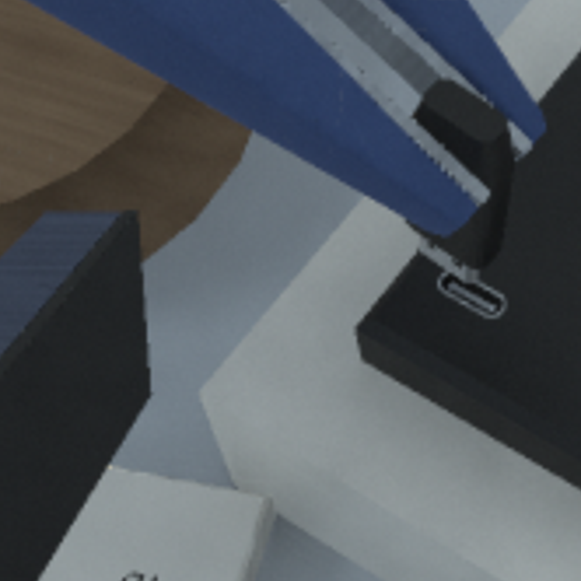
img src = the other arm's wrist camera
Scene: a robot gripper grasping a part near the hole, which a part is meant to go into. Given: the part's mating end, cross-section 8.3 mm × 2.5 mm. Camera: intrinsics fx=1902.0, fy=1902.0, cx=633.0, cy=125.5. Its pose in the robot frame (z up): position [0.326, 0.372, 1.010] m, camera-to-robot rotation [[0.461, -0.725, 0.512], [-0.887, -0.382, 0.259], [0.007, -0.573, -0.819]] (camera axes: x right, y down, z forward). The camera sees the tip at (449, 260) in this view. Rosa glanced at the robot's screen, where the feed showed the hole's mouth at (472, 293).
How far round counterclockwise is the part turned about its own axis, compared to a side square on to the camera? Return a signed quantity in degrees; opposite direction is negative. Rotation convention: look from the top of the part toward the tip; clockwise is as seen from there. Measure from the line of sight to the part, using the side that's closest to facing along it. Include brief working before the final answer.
Across its tip, its midline runs from (421, 241) to (477, 280)
Square to the camera, that would run from (414, 257) to (484, 264)
So it's rolled about 32° clockwise
So: -32
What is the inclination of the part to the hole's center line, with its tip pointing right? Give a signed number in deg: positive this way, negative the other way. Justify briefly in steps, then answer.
Tip at (449, 260)
30 mm back along its center line: (463, 126)
If it were straight, that would be at (428, 111)
The difference has a component of 32.7 px right
At about 9.71 px/mm, that's 32.7 / 9.71 = 3.4 mm
Its top leans asin(3.4 / 30) = 7° that way, so its tip points left
So: -7
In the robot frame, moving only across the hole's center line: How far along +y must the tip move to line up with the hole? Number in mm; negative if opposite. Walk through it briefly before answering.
Move right ≈ 2.1 mm, along [0.60, -0.80, 0.00]
Move to the far side ≈ 1.2 mm, along [0.80, 0.60, 0.00]
y: 2.1 × -0.8 + 1.2 × 0.6 = -1.0 mm
So: -1.0
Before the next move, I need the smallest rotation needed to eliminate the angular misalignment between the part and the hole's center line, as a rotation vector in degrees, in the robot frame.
[-8, 0, 0]
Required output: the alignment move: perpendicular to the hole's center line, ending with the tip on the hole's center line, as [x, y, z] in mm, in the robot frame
[2.2, -1.0, 0.0]
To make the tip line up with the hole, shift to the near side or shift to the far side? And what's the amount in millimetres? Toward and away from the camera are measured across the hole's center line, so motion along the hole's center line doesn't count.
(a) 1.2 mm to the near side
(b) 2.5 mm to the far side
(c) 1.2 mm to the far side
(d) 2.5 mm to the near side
c
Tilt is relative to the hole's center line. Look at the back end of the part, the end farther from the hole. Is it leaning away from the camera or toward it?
Toward it
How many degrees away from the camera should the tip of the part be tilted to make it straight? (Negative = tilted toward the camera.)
-4°
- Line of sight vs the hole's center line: 30 degrees
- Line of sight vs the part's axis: 28 degrees
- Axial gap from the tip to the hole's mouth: 10.3 mm
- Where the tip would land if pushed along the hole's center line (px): (455, 304)
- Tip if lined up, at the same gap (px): (466, 249)
